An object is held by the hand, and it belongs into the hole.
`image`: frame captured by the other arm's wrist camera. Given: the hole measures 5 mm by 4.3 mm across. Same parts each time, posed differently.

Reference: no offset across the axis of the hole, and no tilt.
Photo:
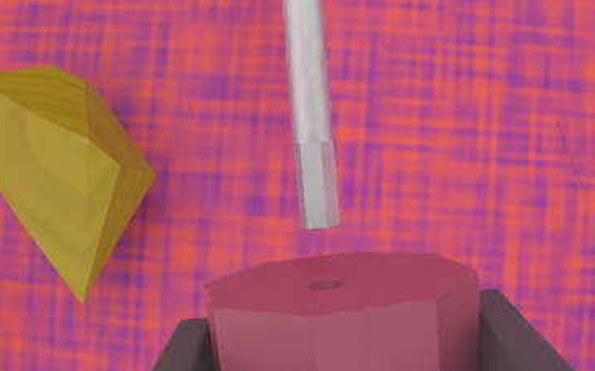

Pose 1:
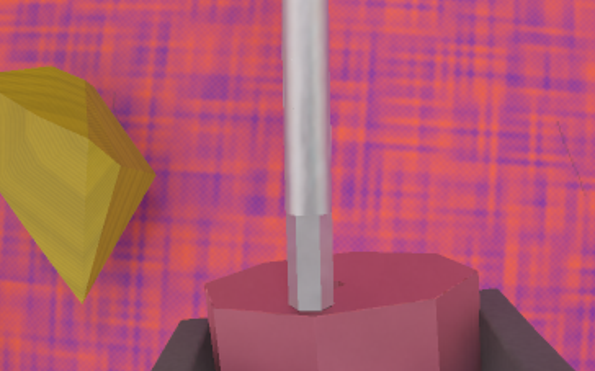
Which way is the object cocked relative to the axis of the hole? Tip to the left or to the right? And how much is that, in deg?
Left, 4°
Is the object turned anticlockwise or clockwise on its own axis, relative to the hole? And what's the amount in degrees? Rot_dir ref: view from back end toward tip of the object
Anticlockwise, 6°
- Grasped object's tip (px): [311, 307]
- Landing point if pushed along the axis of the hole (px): [311, 309]
